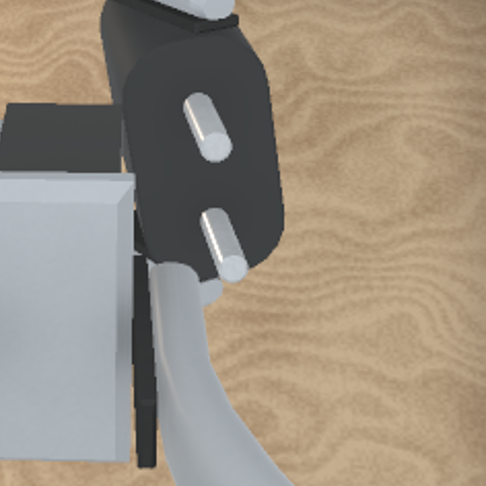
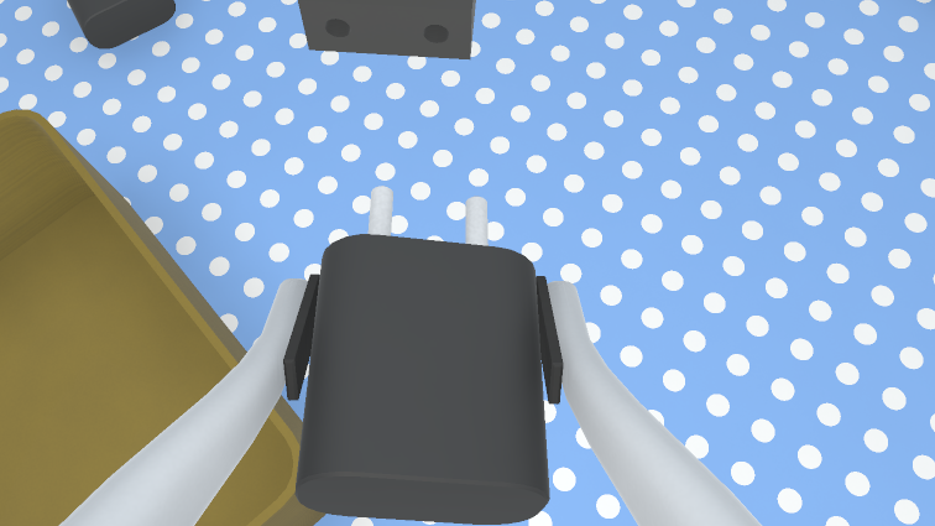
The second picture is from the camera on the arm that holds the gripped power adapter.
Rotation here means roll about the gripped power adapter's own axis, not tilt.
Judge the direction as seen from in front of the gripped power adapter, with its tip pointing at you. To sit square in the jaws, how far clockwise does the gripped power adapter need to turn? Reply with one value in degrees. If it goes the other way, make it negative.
9
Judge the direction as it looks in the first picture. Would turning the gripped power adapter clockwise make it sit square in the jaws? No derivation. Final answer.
Yes
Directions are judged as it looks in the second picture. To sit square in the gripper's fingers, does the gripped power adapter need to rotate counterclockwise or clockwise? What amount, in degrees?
Counterclockwise, 9°
